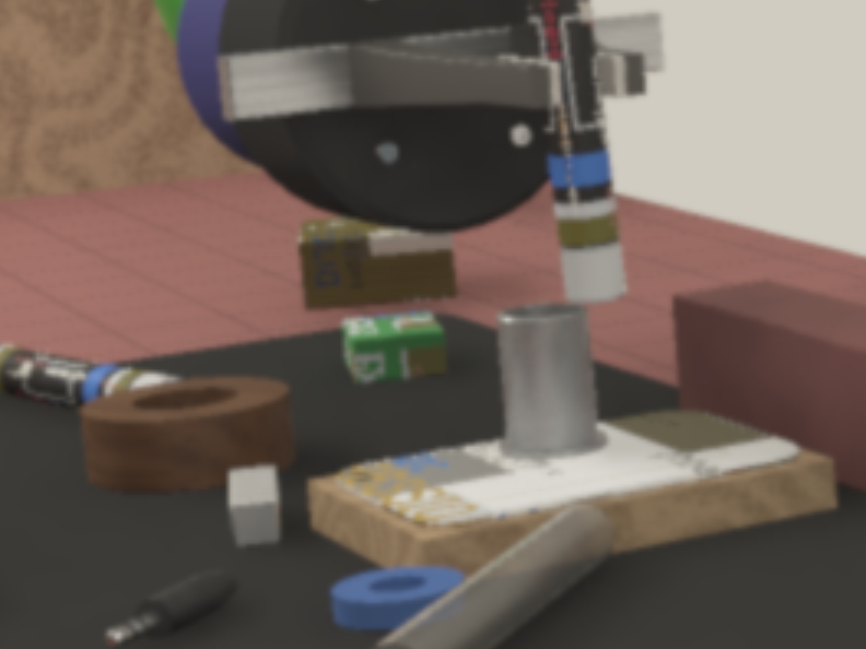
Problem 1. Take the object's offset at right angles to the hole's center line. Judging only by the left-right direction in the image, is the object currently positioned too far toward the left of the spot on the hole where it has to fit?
No
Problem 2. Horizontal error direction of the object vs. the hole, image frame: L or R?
R
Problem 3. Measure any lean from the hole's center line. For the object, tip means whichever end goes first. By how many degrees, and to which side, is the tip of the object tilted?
2° to the right
